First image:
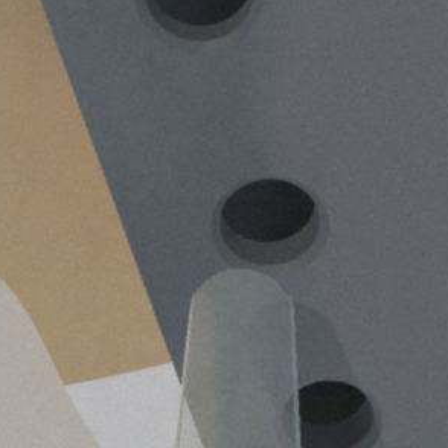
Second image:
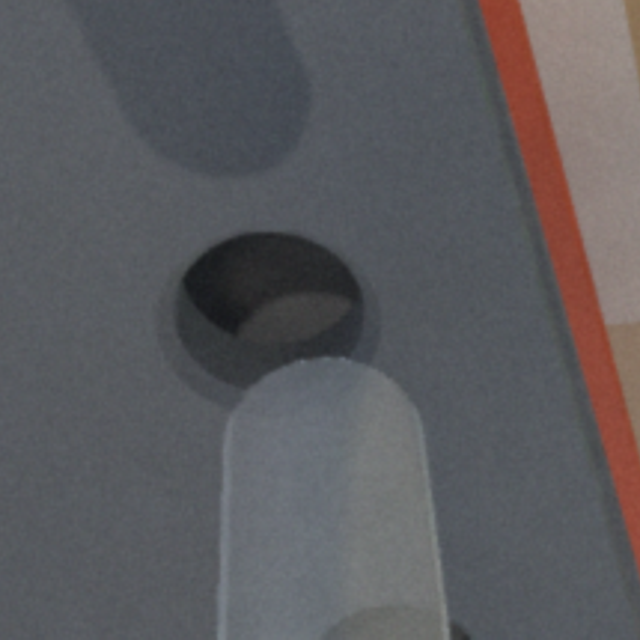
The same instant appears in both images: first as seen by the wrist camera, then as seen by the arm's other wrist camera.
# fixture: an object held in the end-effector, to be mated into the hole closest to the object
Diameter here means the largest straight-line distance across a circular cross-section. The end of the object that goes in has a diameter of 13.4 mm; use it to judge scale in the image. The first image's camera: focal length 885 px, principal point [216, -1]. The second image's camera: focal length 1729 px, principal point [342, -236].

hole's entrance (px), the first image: [269, 227]
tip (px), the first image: [242, 306]
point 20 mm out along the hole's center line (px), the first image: [278, 320]
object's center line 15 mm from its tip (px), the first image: [239, 395]
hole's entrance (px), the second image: [268, 323]
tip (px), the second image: [323, 433]
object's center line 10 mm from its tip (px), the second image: [328, 541]
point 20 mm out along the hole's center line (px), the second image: [255, 518]
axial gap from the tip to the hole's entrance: 15 mm
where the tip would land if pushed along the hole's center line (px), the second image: [326, 299]
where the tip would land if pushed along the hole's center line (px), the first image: [239, 240]
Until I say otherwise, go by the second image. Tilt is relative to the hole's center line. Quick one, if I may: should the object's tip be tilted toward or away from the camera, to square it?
Toward
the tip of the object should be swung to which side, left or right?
right
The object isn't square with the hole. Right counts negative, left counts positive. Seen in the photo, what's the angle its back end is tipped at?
-3°
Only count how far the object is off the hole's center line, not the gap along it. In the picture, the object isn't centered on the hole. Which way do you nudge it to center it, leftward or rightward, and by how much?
Leftward, 4 mm
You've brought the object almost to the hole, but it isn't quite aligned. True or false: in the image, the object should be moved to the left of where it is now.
True
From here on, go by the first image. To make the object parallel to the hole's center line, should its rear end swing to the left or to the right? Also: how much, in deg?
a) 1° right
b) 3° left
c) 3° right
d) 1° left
c
